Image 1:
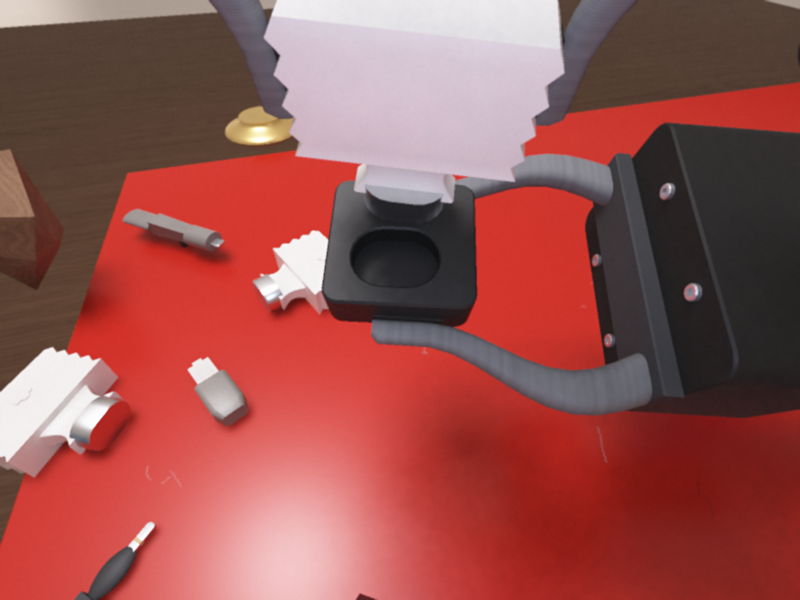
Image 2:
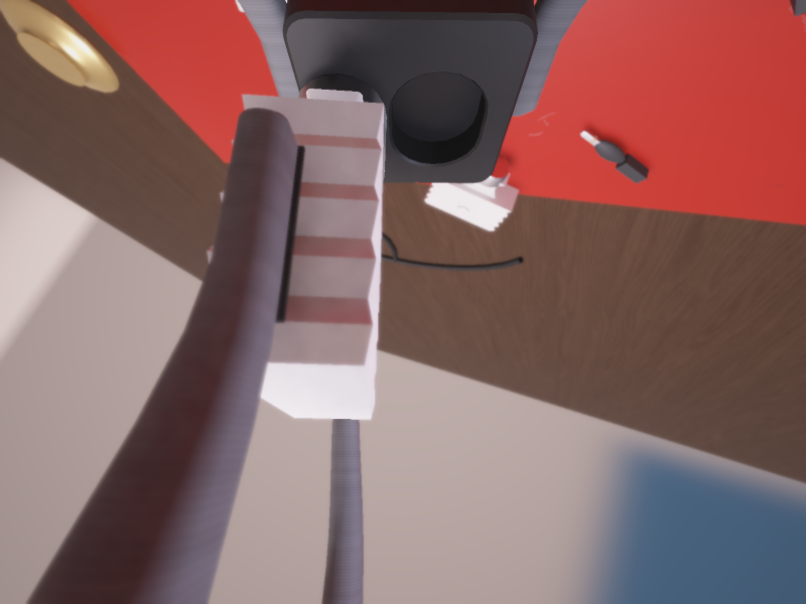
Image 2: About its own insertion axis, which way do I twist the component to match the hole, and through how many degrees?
Counterclockwise, through 3 degrees.
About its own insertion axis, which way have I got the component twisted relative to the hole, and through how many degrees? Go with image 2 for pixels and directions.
Clockwise, through 3 degrees.
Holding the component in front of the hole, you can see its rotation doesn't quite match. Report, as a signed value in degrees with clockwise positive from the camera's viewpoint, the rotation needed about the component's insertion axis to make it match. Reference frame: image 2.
-3 degrees
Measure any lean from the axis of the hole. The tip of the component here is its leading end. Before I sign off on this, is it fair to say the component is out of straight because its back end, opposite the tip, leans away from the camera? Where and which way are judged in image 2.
No
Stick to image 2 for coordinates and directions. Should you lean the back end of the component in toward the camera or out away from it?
away
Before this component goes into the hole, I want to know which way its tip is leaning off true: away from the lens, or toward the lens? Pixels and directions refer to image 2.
Away from the lens
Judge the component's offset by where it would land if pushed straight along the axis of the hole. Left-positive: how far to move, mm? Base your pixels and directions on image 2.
-20 mm
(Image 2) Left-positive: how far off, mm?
20 mm
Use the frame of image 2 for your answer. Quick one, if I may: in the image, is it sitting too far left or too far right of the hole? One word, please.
left
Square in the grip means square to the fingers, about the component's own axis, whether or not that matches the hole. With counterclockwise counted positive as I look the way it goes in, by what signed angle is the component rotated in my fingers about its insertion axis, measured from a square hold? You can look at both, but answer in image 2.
-4°
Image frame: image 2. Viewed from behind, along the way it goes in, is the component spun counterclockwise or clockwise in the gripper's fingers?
clockwise
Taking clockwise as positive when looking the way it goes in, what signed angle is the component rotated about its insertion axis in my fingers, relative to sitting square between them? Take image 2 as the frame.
4°
